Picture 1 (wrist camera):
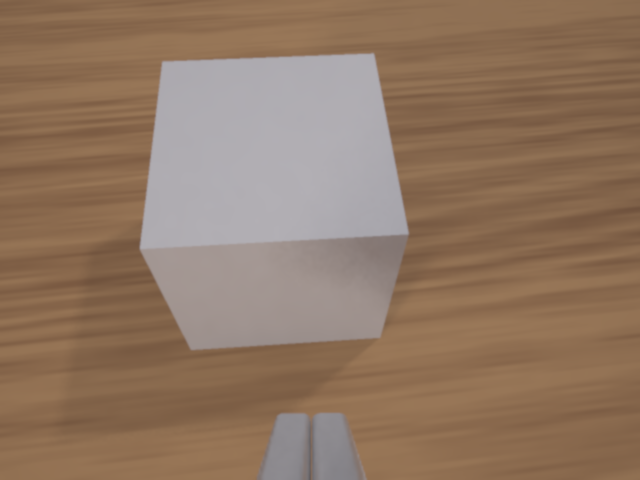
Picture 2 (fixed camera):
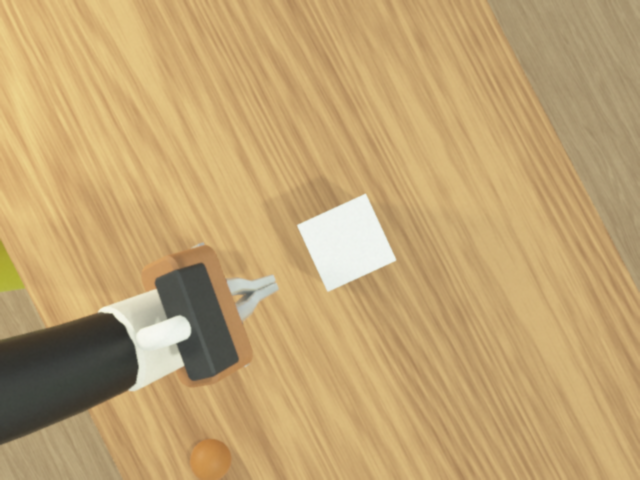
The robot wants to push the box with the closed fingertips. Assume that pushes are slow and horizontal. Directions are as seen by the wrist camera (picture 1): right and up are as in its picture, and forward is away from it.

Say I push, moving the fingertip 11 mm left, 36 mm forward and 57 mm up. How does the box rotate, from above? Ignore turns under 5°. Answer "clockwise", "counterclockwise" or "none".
none

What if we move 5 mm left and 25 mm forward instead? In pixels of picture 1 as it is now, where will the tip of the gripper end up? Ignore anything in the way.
(294, 414)

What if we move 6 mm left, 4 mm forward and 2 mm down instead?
(283, 459)

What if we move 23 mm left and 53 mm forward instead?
(237, 384)

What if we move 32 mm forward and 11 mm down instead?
(313, 450)

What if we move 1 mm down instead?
(311, 459)

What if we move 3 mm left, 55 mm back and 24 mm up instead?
(273, 426)

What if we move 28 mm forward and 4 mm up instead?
(313, 395)
